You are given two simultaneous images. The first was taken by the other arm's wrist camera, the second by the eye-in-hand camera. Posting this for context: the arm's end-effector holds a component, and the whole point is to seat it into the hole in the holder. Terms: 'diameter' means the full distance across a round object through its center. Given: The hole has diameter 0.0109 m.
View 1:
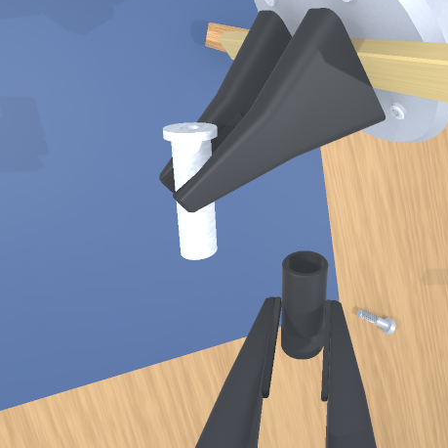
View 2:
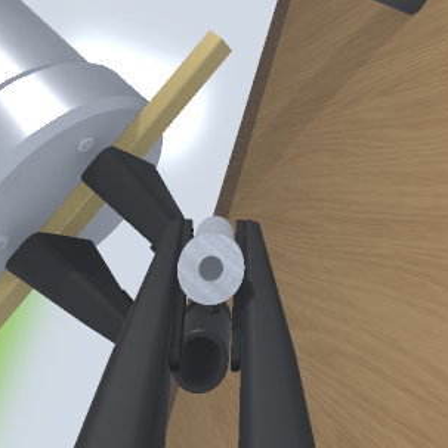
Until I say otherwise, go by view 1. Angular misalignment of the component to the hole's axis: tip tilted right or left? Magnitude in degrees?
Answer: Right, 1°
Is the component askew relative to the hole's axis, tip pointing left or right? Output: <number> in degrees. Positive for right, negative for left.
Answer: 1
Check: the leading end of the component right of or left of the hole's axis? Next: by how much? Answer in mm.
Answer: Left, 29 mm
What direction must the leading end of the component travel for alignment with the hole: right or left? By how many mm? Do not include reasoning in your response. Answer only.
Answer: Right, 29 mm
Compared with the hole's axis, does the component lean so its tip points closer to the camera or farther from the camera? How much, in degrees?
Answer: Closer, 2°
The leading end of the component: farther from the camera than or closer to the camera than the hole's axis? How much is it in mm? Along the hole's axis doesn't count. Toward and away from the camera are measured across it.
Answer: Closer, 11 mm
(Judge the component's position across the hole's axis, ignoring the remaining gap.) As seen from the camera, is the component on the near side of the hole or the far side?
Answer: near
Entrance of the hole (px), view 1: (305, 262)
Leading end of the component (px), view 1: (199, 250)
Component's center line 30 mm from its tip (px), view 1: (190, 134)
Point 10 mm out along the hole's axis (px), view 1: (306, 233)
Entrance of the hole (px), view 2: (199, 361)
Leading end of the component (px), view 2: (214, 235)
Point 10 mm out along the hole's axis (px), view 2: (195, 379)
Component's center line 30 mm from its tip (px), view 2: (211, 266)
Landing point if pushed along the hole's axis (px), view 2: (217, 226)
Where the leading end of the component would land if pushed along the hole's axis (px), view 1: (201, 292)
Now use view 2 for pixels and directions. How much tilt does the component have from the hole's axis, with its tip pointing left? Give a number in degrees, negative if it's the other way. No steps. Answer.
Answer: 2
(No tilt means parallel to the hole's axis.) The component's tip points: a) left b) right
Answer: a
